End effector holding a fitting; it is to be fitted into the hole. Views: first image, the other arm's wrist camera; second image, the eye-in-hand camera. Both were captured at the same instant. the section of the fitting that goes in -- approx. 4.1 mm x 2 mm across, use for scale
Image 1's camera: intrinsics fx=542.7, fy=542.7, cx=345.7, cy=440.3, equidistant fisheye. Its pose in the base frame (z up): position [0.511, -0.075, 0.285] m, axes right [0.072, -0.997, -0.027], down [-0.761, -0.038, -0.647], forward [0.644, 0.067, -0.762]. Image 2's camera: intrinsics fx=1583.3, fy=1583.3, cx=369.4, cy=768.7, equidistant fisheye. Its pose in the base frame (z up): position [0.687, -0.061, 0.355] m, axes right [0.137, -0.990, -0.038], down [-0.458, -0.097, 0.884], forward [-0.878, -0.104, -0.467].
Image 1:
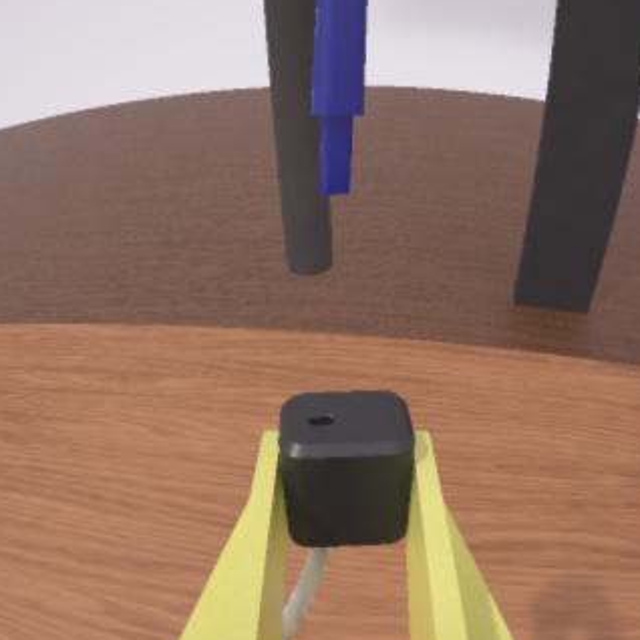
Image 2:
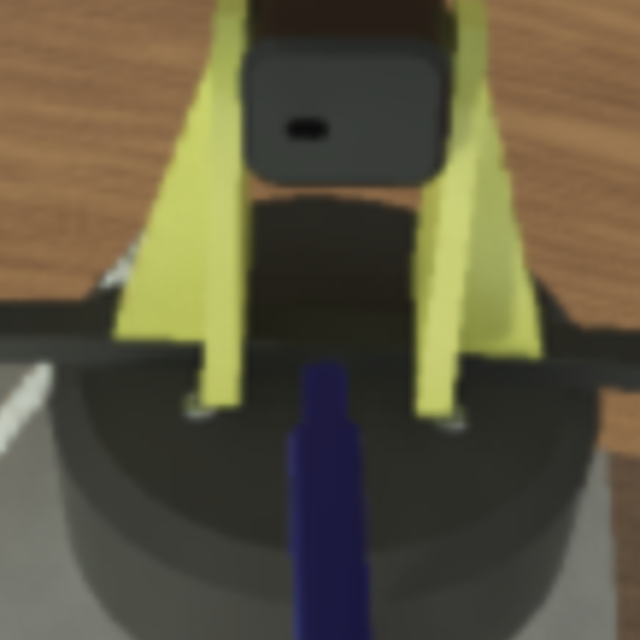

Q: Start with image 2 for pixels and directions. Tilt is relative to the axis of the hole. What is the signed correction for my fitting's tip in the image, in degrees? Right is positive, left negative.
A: 3°

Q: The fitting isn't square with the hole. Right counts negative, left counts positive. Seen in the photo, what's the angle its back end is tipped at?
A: -3°

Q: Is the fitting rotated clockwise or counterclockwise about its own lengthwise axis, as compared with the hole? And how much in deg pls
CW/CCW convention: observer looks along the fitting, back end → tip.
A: Can't tell exactly from this view: probably between 3° counterclockwise and 38° counterclockwise. A closer look or another angle would help.

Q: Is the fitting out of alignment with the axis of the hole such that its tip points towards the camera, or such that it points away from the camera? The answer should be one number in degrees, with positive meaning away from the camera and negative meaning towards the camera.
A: 0

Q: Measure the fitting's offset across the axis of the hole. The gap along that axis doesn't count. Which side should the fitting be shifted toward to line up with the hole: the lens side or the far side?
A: the lens side

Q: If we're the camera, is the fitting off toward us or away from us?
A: away from us

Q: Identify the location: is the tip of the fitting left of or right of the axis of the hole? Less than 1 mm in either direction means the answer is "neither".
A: Right

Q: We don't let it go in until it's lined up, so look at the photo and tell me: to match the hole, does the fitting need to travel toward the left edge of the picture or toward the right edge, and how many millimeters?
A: Toward the left edge, 3.2 mm

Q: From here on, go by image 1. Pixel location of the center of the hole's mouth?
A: [321, 420]

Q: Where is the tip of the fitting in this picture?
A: [334, 193]

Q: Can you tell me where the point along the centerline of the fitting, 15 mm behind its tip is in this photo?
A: [338, 81]

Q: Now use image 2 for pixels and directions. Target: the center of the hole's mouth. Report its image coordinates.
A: [307, 129]

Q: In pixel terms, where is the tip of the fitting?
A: [322, 371]

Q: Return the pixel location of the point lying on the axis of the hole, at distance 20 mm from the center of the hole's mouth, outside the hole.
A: [299, 217]

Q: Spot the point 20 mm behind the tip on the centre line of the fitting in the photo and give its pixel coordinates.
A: [328, 509]

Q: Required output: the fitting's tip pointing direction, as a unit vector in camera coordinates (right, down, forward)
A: [-0.04, -0.76, 0.65]

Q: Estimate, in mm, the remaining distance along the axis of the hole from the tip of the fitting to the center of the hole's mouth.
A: 39.9 mm

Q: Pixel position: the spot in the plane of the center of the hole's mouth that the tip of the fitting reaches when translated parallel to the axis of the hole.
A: [333, 169]

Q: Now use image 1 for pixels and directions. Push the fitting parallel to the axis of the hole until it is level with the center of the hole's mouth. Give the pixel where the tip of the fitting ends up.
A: [339, 437]
